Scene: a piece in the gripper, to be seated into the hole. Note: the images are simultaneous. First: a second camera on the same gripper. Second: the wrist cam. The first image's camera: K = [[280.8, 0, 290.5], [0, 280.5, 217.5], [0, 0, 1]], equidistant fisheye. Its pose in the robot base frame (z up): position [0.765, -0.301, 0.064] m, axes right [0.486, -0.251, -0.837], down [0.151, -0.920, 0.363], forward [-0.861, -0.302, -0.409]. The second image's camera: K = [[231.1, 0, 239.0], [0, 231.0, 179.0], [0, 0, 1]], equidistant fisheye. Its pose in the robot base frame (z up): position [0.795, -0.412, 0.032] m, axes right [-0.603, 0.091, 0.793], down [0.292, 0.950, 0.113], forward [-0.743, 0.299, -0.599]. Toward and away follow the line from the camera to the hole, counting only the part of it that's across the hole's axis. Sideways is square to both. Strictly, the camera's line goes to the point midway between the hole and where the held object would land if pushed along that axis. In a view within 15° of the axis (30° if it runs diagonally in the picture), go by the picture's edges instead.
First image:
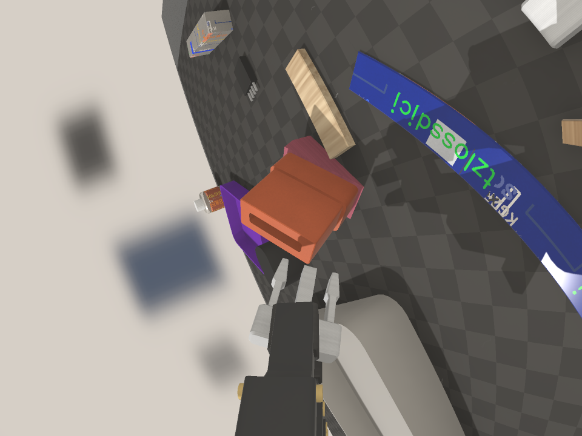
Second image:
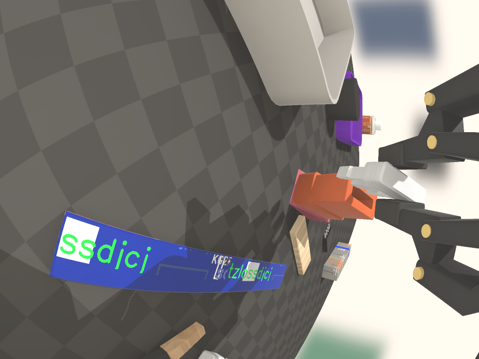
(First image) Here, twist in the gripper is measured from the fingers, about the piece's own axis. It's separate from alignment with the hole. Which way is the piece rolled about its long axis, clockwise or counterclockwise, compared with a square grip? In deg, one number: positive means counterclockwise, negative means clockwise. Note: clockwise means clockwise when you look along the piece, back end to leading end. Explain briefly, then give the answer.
Across its leading end, its midline runs from (281, 262) to (336, 278)
Square in the fingers, that would run from (281, 269) to (338, 271)
So it's rolled about 20° clockwise
Answer: -20
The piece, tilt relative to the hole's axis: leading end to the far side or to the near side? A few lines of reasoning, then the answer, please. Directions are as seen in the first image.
Leading end at (309, 270)
10 mm back along its center line: (306, 286)
If it were straight, that would be at (298, 285)
The difference has a component of 3.1 px to the near side
At about 0.96 px/mm, that's 3.1 / 0.96 = 3.2 mm
Its back end leans asin(3.2 / 10) = 19° that way, so its leading end points to the far side
Answer: far side
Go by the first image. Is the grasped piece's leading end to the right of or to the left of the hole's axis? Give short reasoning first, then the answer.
Leading end at (309, 270), hole at (274, 232)
Gap along the axis ≈ 7.0 mm
Pushed straight in, it lands at (316, 260)
Its miss has a component of 50.4 px right
Scale that way ≈ 2.01 px/mm
Offset = 50.4 / 2.01 = 25.1 mm
Answer: right
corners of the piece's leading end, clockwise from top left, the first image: (282, 257), (338, 273), (334, 282), (279, 267)
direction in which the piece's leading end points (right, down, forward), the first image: [0.18, -0.57, 0.80]
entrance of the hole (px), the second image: (363, 197)
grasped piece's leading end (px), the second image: (355, 180)
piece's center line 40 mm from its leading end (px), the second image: (401, 185)
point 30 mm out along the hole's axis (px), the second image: (402, 197)
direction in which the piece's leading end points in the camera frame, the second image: [-0.11, -0.05, 0.99]
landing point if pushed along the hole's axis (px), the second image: (345, 181)
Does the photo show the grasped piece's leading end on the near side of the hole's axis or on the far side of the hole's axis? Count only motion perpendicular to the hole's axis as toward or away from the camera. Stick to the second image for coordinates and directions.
near side
